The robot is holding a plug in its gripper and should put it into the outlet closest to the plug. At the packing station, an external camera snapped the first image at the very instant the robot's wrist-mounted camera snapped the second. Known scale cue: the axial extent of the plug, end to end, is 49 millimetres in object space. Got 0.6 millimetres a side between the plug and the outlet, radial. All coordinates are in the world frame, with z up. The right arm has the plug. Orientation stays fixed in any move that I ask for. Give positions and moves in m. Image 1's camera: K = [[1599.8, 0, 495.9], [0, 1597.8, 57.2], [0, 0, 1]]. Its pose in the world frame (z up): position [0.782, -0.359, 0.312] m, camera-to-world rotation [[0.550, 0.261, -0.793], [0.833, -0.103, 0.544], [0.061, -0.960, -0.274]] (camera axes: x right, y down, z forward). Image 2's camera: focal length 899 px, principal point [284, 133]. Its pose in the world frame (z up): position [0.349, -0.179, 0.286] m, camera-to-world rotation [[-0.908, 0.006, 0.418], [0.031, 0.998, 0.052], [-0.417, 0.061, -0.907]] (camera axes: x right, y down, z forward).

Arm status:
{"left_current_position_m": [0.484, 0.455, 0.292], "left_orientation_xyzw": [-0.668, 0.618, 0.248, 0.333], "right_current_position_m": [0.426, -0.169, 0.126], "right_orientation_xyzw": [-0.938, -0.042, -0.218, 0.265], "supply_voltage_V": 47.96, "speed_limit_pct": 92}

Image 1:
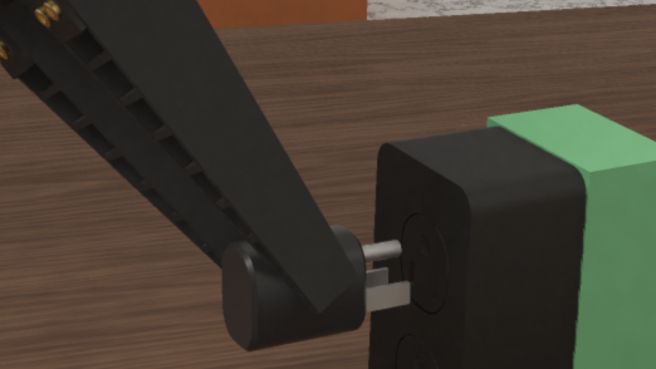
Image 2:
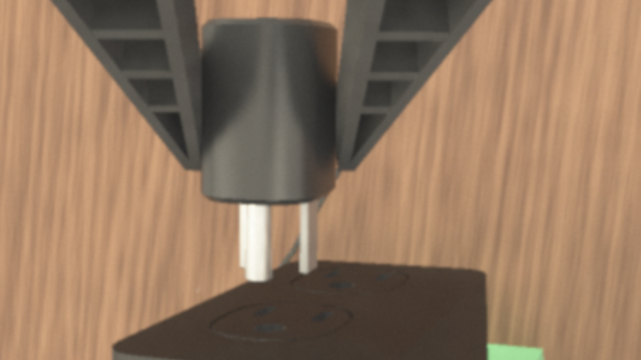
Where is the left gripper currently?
[0.484, 0.455, 0.292]

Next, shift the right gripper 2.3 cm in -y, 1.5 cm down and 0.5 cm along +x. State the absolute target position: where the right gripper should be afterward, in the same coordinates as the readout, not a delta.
[0.431, -0.192, 0.111]
